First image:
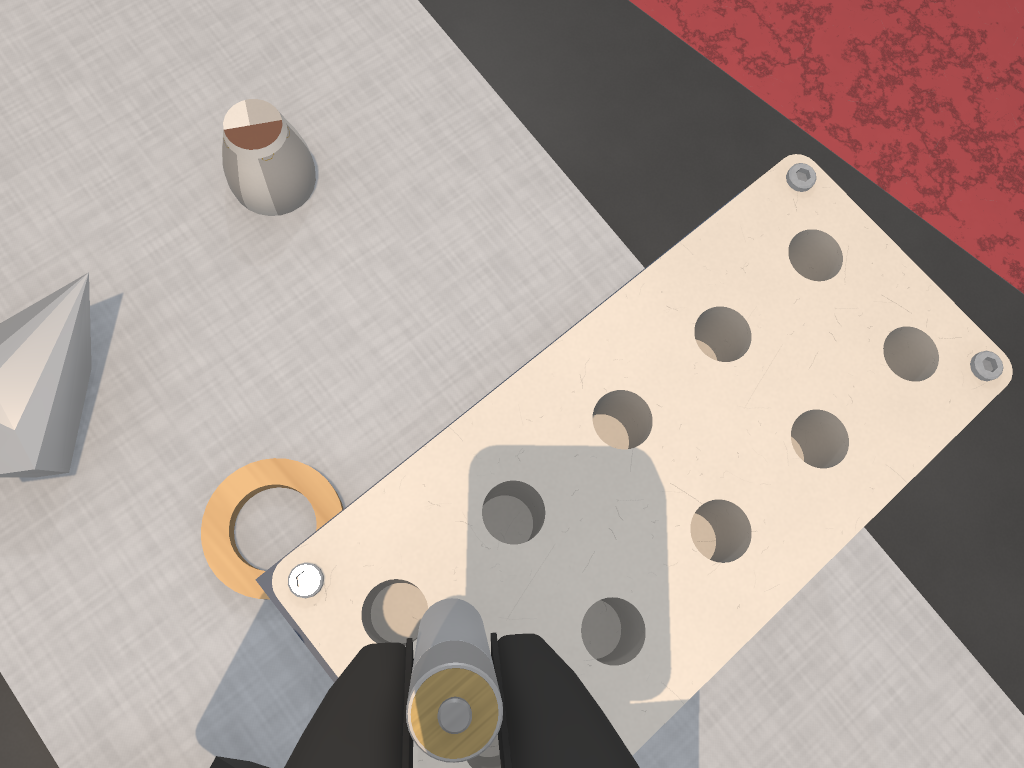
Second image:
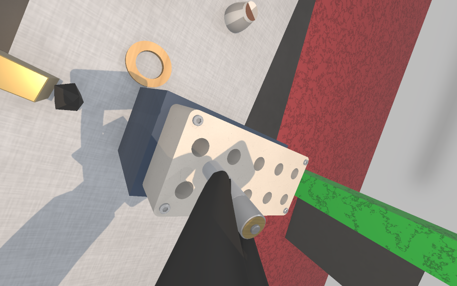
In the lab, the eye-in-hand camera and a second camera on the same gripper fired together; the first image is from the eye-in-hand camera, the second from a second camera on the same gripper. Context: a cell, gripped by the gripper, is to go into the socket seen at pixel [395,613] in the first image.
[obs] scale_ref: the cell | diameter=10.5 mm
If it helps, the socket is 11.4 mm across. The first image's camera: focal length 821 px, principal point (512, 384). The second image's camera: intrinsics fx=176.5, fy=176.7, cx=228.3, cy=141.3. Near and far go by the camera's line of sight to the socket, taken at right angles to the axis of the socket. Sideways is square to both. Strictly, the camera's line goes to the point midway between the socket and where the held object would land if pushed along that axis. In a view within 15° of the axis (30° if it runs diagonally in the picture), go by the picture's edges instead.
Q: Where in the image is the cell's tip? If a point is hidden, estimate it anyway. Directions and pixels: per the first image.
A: (451, 631)

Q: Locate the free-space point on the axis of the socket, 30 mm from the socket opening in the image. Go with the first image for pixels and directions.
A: (383, 613)

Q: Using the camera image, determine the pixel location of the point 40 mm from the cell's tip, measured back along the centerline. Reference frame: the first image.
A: (454, 702)

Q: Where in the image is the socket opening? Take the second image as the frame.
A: (200, 147)

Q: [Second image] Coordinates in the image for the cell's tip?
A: (211, 168)

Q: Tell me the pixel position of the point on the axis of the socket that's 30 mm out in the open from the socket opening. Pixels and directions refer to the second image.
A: (230, 167)

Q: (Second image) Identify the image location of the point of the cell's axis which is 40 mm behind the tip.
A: (248, 219)

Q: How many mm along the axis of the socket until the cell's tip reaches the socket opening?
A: 9 mm

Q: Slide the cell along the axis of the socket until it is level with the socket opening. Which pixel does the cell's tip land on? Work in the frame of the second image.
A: (203, 162)

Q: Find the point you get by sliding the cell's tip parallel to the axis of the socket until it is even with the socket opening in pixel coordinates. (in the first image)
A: (450, 629)

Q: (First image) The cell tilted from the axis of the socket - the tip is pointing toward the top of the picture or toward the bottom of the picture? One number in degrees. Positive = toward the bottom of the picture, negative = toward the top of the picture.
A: -9.8

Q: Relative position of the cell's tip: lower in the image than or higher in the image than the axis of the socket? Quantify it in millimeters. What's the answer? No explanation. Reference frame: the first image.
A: lower, 3 mm

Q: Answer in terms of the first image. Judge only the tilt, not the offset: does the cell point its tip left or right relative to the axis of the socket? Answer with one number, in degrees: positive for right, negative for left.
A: 0.2

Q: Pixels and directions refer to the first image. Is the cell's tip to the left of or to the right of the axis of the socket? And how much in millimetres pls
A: right, 10 mm

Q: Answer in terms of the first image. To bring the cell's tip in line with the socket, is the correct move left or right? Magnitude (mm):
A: left, 10 mm

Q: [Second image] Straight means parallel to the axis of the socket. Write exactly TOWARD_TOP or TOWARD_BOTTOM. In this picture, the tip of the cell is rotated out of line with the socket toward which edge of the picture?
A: TOWARD_TOP

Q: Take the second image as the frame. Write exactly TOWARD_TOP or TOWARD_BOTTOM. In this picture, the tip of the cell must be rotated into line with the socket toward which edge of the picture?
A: TOWARD_BOTTOM
